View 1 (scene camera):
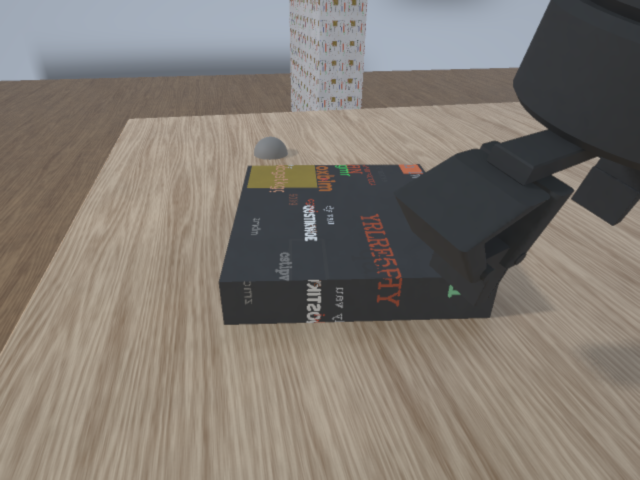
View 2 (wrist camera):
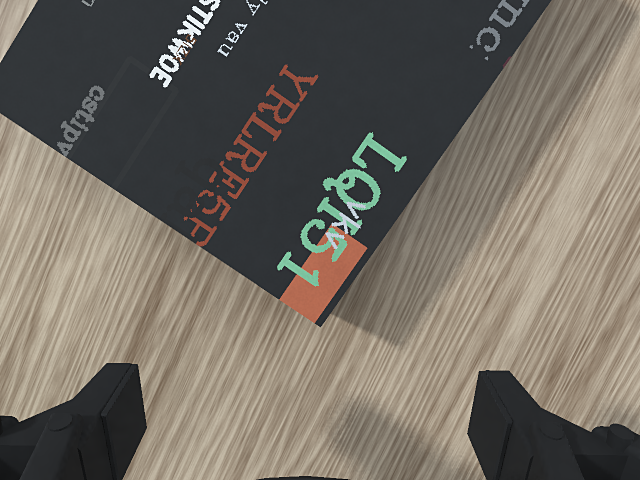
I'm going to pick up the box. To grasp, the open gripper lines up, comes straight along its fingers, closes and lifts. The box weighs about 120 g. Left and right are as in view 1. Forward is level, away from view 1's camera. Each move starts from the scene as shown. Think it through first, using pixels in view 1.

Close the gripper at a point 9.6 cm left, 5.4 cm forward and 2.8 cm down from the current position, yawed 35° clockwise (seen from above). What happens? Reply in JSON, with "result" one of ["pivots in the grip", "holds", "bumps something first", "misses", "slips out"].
Open fingertips: [221, 233] and [387, 234]
Their height above the table: 2.2 cm
Way in: a finger hits the box at [395, 241].
Answer: {"result": "bumps something first"}

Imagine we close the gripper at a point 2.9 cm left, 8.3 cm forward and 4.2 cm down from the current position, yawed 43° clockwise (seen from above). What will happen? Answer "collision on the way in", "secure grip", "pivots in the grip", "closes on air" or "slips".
Open fingertips: [341, 228] and [490, 238]
Their height above the table: 0.8 cm
Way in: a finger hits the box at [337, 215].
Answer: collision on the way in

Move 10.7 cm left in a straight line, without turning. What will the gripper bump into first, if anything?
Path of the gripper's tip: [536, 240] to [273, 238]
Height above the table: 5.0 cm to 5.0 cm
Nothing is in the way.
Answer: Nothing
